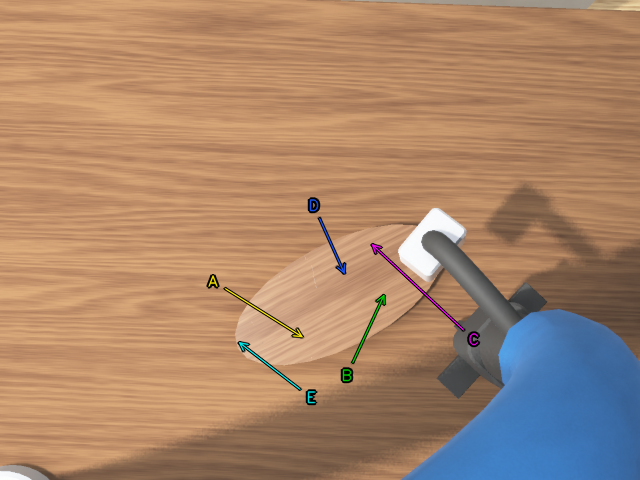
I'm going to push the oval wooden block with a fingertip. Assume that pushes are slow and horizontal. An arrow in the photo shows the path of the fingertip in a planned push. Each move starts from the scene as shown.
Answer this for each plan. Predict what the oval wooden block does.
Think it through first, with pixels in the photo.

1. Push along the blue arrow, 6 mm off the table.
Center of mass: (339, 294)
Path: (319, 218) to (344, 272)
Looking along the push, its line passes 11 mm left of the center of mass.
Pushing on the left turns it clockwise.
Answer: It slides, and turns clockwise by about 10° (seen from above).

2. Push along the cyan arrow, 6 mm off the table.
Center of mass: (339, 294)
Path: (300, 389) to (239, 342)
Looking along the push, its line passes 81 mm left of the center of mass.
Pushing on the left turns it clockwise.
Answer: It slides, and turns clockwise by about 10° (seen from above).
